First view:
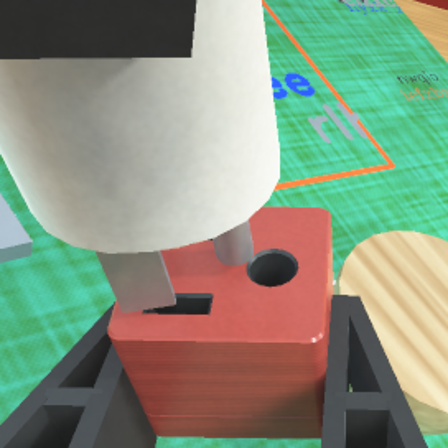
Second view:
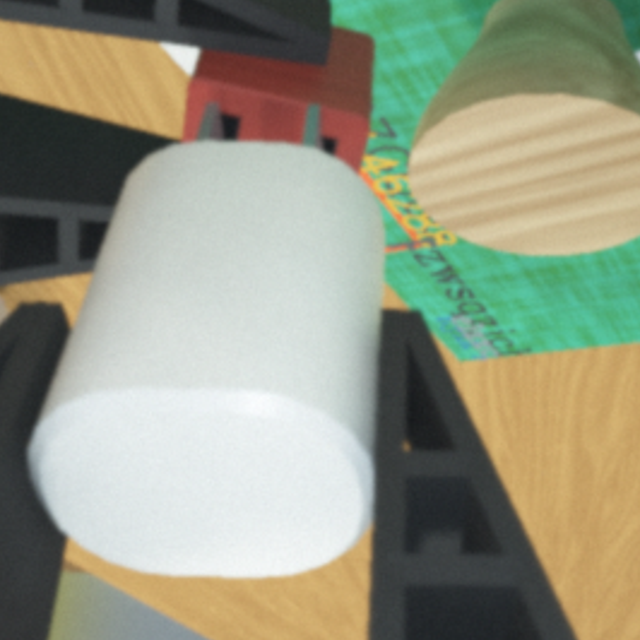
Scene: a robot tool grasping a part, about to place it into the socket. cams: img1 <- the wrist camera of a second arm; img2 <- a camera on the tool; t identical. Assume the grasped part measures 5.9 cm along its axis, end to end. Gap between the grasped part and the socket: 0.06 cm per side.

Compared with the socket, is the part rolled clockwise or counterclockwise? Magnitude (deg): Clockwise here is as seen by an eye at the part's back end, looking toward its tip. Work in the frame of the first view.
12.9° counterclockwise
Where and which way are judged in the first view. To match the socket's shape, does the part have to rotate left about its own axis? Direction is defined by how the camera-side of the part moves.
yes
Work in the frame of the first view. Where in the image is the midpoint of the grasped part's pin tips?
(189, 262)
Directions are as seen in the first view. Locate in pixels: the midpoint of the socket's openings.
(226, 266)
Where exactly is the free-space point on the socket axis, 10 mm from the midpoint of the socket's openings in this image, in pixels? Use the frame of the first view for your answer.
(213, 207)
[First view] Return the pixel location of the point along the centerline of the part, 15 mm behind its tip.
(161, 166)
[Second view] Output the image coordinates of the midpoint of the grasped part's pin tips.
(268, 160)
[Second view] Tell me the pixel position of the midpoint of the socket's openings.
(267, 184)
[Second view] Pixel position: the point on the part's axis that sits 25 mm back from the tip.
(247, 275)
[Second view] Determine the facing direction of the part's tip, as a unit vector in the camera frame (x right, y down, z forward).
[-0.01, -0.72, 0.69]
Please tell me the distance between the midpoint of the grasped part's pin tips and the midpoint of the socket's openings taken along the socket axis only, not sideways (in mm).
1.0
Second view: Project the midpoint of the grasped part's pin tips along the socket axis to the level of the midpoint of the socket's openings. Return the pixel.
(269, 155)
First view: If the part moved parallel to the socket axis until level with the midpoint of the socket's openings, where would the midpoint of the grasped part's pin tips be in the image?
(191, 267)
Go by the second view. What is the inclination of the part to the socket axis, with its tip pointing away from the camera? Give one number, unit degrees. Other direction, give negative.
0.8
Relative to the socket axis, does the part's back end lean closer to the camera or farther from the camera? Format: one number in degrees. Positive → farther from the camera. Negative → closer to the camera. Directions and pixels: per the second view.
-0.8
